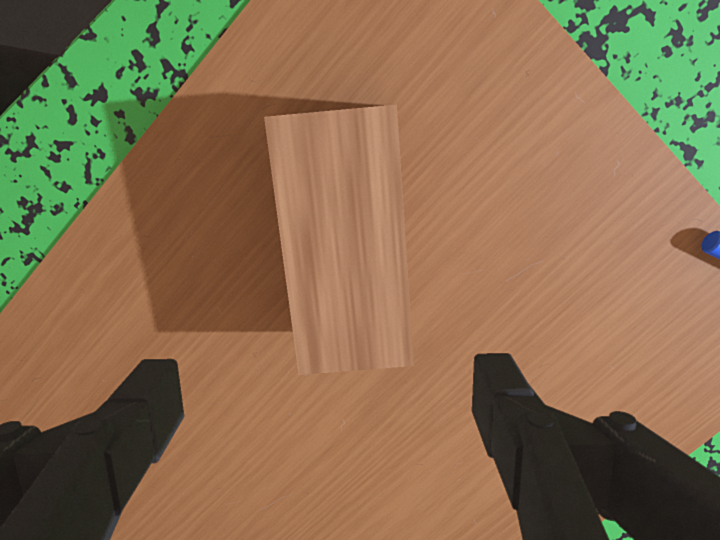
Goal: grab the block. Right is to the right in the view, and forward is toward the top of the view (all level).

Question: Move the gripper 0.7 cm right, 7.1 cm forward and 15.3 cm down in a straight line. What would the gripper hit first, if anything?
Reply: The block
